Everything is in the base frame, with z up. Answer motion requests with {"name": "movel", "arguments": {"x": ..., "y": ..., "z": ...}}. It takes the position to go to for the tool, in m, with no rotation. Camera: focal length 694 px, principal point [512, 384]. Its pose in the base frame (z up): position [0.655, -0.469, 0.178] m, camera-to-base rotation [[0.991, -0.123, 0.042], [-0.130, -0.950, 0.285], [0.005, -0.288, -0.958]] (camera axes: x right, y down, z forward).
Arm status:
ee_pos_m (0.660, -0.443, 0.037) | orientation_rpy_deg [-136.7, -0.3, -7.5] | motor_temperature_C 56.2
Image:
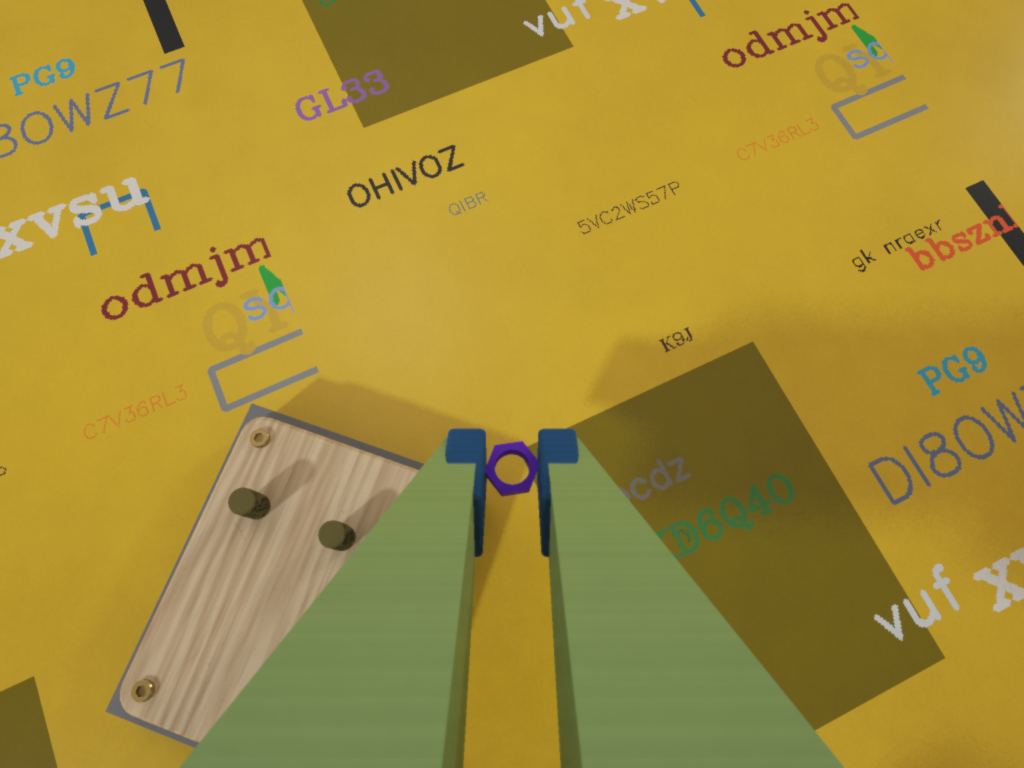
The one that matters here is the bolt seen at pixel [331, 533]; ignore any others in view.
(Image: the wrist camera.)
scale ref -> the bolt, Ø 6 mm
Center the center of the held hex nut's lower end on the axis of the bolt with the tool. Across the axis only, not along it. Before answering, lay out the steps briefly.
Now at (0.660, -0.443, 0.037)
Move by (-0.039, -0.007, 0.000)
x: 0.660 - 0.039 = 0.621
y: -0.443 - 0.007 = -0.450
z: 0.037 + 0.000 = 0.037
Answer: {"name": "movel", "arguments": {"x": 0.621, "y": -0.450, "z": 0.037}}
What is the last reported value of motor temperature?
56.2 C
